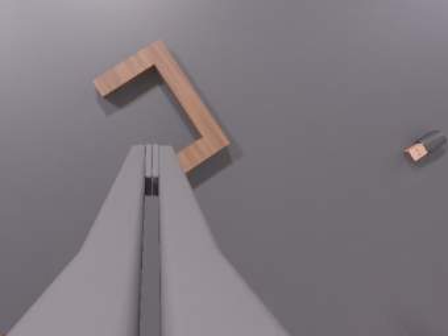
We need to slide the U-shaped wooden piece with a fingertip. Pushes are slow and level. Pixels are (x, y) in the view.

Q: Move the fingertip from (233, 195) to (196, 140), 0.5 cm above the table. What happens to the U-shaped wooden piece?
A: It slides along with almost no turn.
